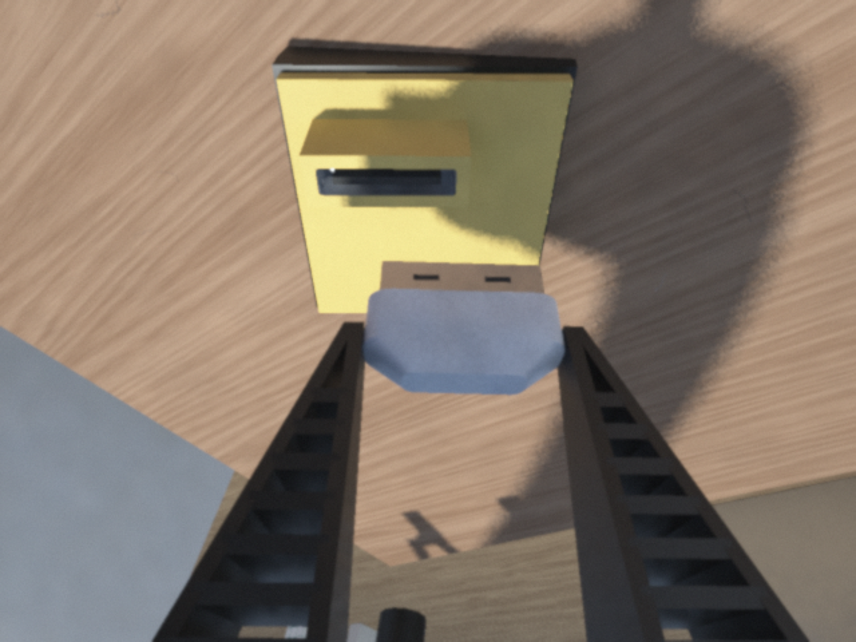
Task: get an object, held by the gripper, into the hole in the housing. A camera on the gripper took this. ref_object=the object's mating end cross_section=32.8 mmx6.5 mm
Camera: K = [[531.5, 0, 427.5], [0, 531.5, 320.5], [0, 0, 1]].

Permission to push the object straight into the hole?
No. Tilt the object's rear end 9° toward the viewer, pivoting on its leading end. Move the object 17 mm to the left and 5 mm toward the viewer. Then guide it straight in.
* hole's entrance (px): (386, 182)
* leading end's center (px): (460, 272)
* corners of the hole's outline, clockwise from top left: (314, 168), (457, 169), (455, 196), (318, 195)
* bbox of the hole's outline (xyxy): [314, 168, 457, 196]
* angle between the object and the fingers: 2°
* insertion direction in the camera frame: [0.00, -0.69, 0.72]
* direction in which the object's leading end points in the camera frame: [0.01, -0.80, 0.61]
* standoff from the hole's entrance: 27 mm
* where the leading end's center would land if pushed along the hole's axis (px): (454, 203)
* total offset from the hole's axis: 18 mm
